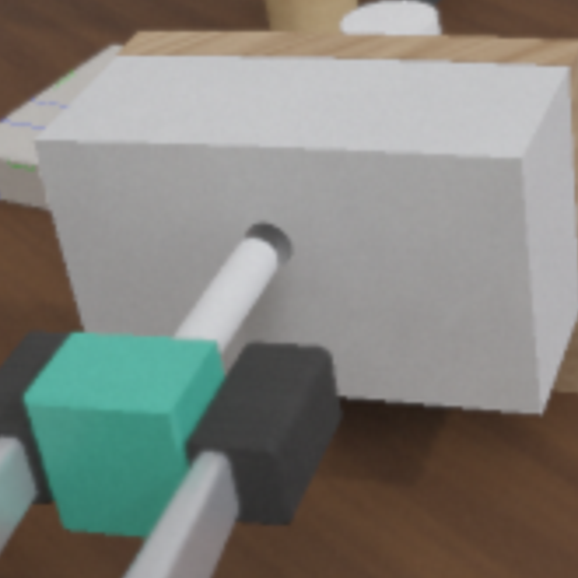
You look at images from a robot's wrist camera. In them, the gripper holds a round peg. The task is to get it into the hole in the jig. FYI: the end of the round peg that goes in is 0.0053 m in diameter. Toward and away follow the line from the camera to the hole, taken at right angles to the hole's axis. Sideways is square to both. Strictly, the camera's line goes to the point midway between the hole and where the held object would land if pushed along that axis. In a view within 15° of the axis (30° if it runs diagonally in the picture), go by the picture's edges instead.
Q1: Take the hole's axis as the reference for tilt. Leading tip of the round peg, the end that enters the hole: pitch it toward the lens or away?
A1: Toward the lens

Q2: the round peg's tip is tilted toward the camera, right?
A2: no

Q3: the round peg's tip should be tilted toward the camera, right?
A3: yes
